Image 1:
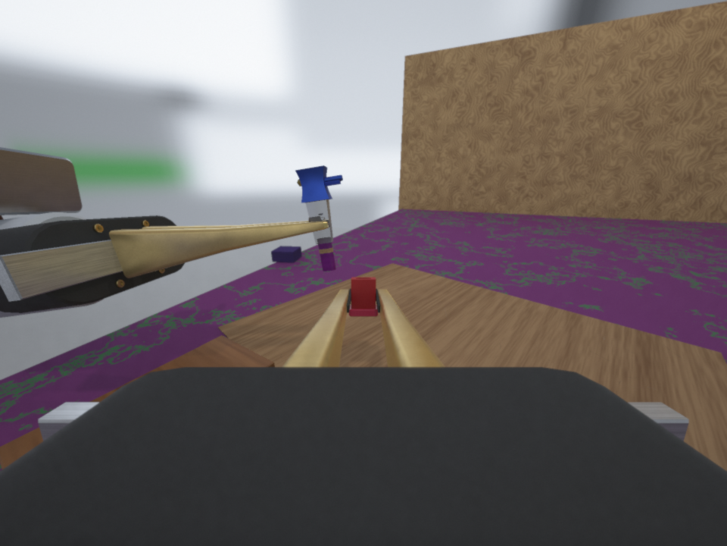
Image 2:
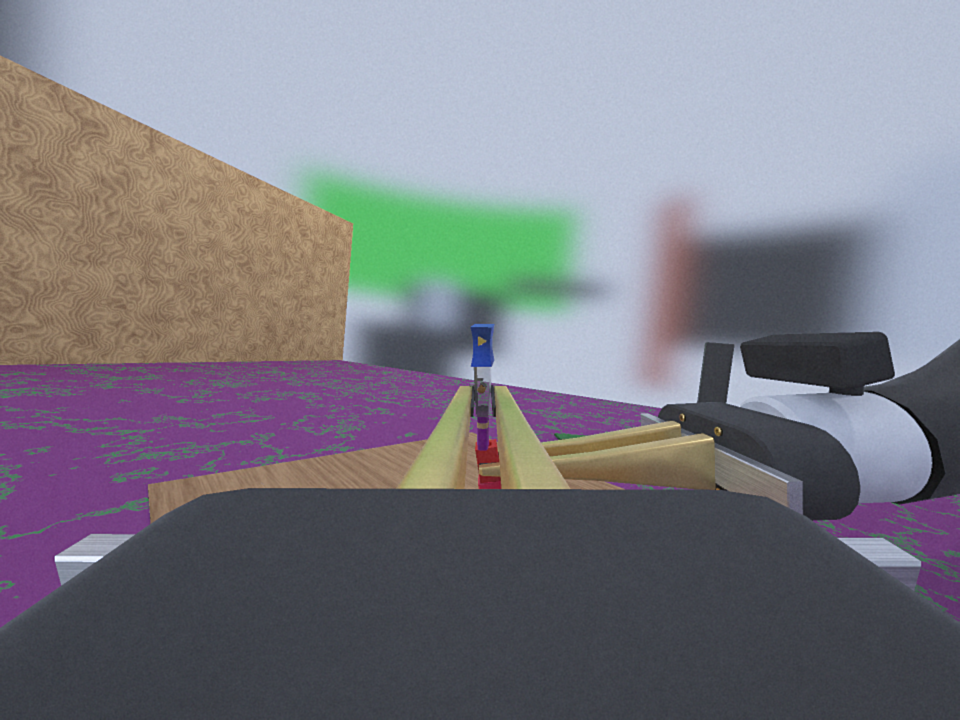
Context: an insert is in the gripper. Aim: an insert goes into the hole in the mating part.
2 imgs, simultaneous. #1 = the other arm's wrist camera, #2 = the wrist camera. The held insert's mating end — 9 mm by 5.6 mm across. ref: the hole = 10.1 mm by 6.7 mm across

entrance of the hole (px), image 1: [363, 278]
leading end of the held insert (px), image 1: [329, 270]
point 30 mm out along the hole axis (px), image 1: [363, 232]
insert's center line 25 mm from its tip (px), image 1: [322, 232]
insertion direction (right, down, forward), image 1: [0.00, 1.00, 0.10]
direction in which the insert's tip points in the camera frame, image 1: [0.14, 0.96, 0.25]
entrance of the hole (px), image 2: [485, 444]
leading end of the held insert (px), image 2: [483, 447]
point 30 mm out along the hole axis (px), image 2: [478, 394]
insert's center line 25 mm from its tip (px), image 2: [483, 401]
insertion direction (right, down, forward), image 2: [0.16, 0.99, 0.05]
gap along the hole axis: 5.4 mm
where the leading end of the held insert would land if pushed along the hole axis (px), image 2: [484, 457]
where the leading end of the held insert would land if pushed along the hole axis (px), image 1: [329, 278]
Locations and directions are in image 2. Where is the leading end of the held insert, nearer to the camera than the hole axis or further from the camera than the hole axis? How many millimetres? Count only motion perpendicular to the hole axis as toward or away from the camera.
22.6 mm nearer
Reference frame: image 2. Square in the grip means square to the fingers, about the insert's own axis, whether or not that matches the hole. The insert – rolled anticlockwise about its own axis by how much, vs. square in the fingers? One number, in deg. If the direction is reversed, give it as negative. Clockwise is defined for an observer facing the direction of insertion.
-6
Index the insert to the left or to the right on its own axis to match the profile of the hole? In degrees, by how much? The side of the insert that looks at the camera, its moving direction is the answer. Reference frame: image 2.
6 deg right
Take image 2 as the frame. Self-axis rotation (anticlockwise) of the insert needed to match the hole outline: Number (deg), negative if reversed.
6
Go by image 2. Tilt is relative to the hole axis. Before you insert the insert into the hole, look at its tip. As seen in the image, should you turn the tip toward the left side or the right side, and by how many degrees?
The right side, 9 degrees
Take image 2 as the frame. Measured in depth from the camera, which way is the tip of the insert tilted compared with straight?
Away from the camera
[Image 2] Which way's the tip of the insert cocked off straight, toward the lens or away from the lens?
Away
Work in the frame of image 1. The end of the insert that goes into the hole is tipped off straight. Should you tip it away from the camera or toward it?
toward
